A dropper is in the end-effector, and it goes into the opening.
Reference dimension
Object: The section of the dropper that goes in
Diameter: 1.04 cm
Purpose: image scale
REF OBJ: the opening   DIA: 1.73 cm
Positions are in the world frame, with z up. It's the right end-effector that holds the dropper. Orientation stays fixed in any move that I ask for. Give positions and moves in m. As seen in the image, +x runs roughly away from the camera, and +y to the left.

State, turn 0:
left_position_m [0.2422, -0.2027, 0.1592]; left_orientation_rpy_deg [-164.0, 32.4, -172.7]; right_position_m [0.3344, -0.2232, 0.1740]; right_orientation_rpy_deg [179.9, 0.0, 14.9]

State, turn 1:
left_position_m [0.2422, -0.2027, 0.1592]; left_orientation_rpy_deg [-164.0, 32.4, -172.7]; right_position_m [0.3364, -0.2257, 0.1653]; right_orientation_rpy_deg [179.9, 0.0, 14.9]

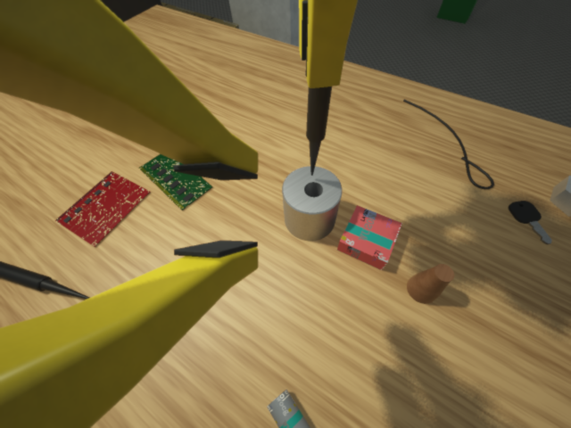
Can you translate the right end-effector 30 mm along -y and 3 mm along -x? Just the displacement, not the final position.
[-0.0030, -0.0300, 0.0000]
